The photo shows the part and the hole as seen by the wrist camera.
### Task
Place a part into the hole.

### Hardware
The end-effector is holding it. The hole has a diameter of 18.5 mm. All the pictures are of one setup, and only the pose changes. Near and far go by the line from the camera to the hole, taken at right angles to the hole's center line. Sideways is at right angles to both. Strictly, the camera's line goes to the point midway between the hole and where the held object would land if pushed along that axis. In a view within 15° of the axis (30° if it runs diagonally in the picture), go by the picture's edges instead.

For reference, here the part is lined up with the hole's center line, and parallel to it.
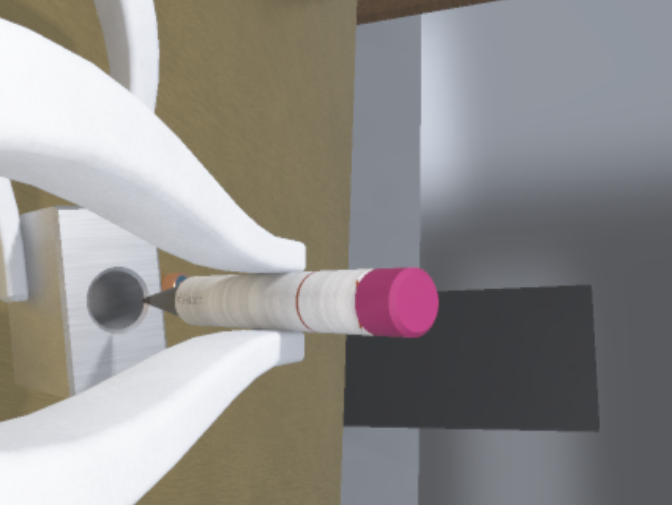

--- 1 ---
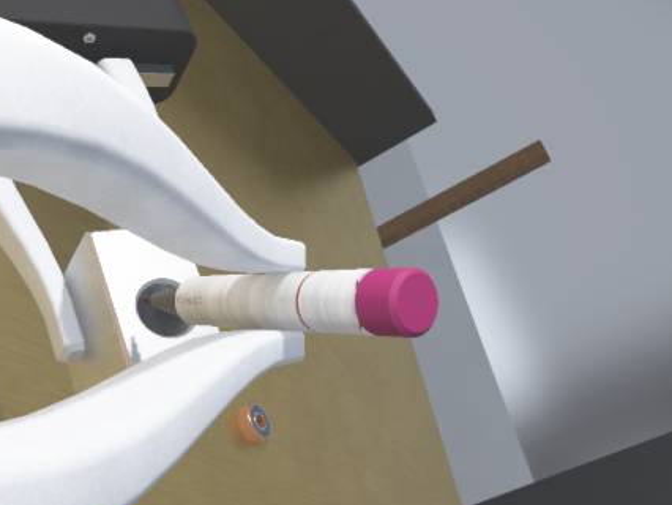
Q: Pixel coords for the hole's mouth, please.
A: (167, 307)
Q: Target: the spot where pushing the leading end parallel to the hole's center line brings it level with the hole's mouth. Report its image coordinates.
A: (133, 315)
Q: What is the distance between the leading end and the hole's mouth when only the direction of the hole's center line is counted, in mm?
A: 10.4 mm

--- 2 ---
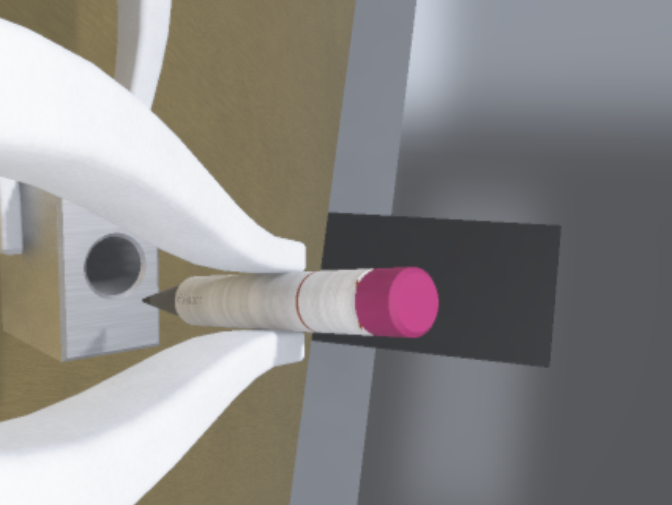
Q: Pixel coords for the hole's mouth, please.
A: (115, 266)
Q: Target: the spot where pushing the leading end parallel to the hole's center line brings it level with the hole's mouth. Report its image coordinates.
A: (115, 291)
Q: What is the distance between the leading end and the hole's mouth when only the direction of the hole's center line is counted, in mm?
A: 18.6 mm

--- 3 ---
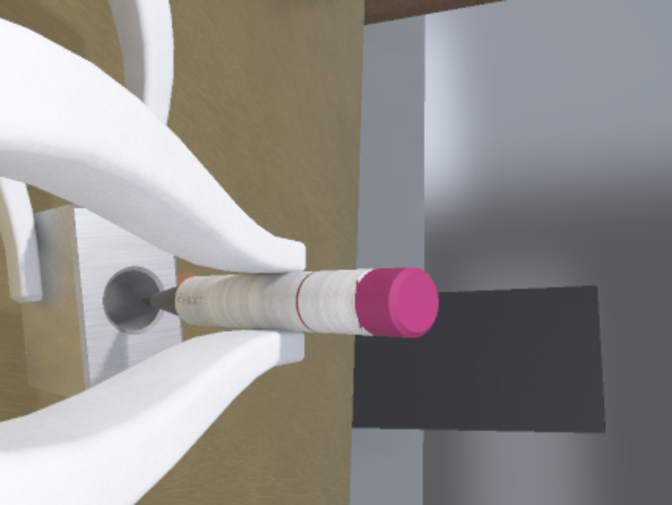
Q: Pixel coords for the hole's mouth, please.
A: (135, 300)
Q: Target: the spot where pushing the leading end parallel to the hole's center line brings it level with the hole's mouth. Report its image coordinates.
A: (129, 300)
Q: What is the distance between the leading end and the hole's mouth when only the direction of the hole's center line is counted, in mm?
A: 9.9 mm

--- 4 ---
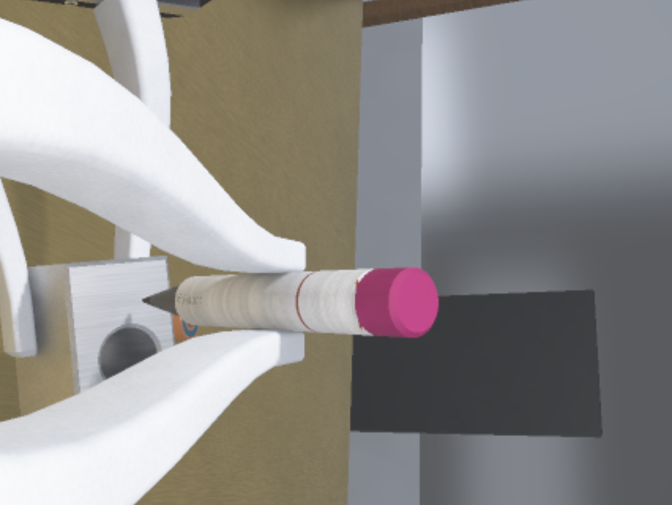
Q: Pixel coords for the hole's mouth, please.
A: (131, 358)
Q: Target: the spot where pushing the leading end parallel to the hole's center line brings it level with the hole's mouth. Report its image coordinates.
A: (132, 300)
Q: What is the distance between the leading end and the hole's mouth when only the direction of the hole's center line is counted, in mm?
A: 7.5 mm

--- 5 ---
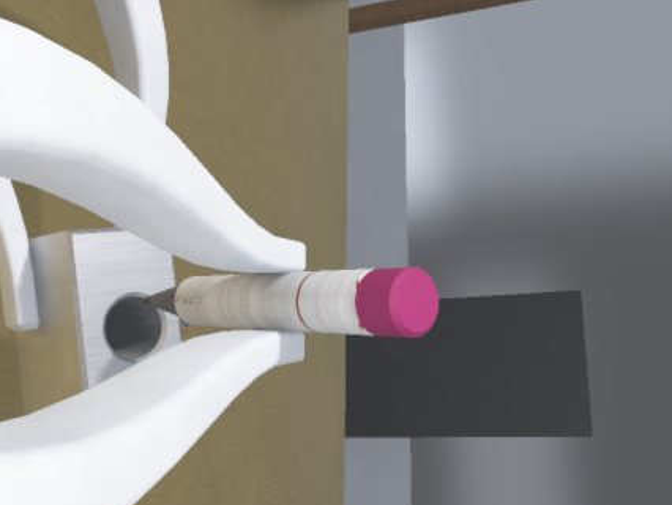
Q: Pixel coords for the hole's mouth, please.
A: (135, 327)
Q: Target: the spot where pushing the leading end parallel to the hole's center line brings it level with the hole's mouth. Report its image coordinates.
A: (136, 300)
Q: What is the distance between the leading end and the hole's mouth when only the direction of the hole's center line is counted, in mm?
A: 4.6 mm

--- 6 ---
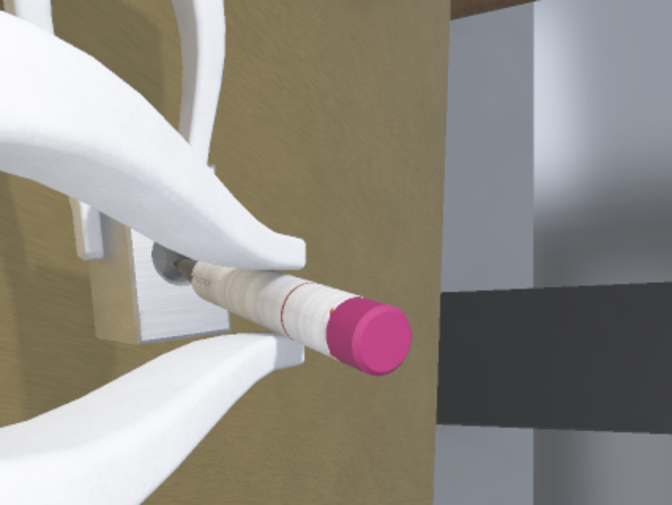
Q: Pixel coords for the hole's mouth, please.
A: (182, 254)
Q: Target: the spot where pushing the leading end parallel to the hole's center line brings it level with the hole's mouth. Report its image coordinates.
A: (150, 265)
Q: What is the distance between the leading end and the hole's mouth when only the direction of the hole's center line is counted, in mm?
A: 22.9 mm

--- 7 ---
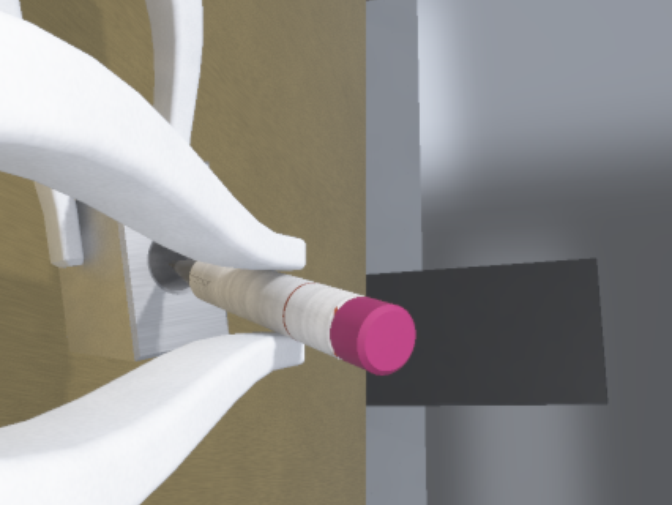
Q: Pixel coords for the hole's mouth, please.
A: (178, 260)
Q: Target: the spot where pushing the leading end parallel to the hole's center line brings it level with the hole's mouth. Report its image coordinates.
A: (166, 264)
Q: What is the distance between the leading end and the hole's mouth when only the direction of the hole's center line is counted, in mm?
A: 2.9 mm
